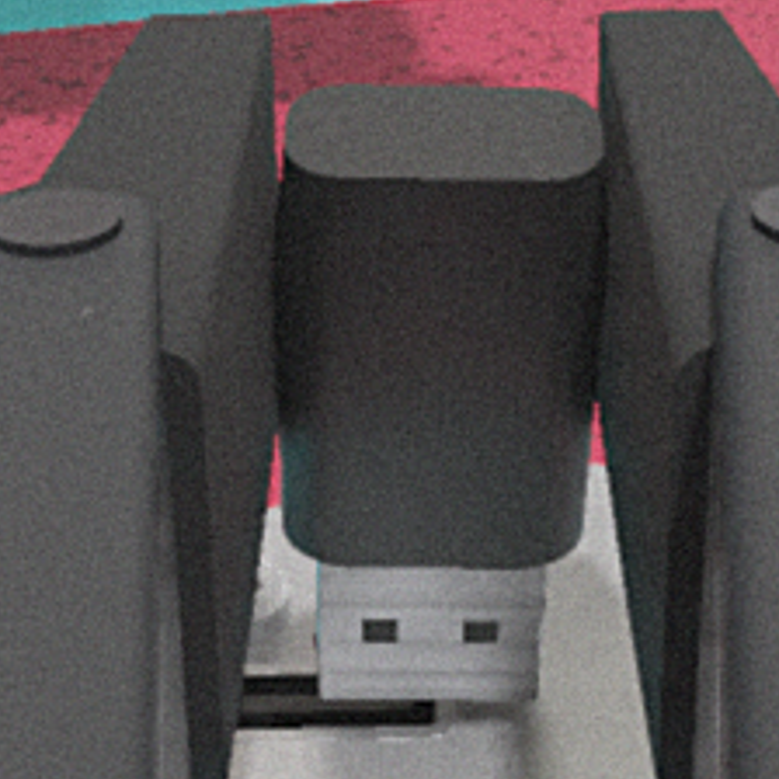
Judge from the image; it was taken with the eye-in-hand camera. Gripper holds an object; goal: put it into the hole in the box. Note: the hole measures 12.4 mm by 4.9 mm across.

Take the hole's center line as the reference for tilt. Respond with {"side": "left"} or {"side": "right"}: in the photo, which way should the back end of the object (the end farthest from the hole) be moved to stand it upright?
{"side": "left"}
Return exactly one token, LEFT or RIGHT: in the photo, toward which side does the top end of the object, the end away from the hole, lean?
RIGHT
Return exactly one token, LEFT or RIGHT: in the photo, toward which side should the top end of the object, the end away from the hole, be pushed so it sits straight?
LEFT
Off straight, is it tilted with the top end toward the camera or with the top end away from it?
Top toward
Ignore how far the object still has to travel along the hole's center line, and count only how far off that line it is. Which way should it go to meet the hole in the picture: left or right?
Left
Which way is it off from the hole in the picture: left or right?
Right
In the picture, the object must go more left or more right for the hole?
More left
